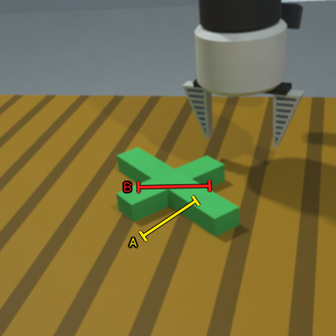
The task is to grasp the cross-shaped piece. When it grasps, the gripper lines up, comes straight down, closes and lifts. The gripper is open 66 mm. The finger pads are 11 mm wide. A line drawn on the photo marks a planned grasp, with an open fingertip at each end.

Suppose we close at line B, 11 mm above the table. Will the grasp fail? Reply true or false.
false
